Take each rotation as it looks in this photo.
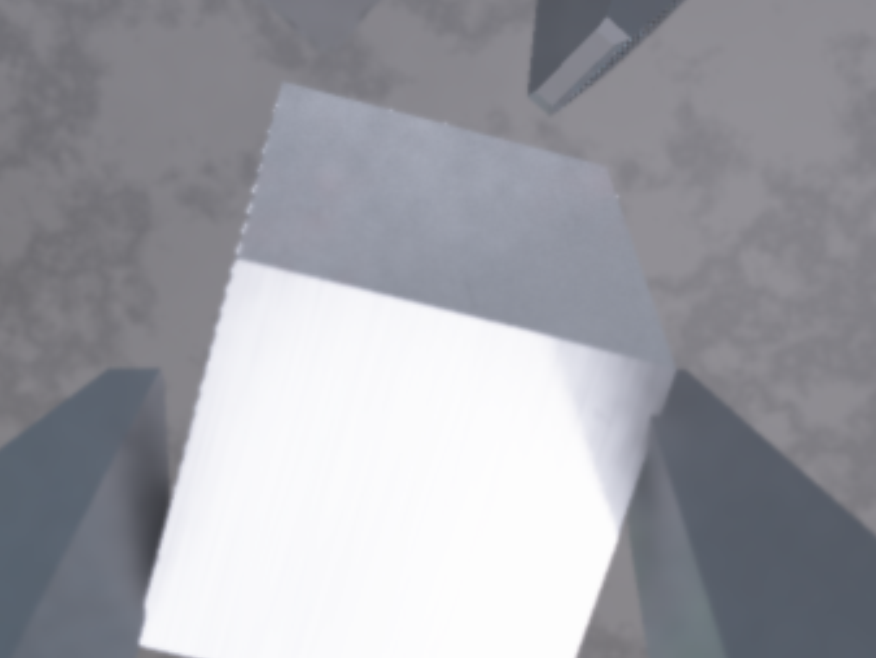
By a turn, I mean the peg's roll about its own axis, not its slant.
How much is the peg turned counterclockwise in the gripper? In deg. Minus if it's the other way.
-15.7
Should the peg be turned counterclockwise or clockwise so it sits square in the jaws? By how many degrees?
15.7° counterclockwise
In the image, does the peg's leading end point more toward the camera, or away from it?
away
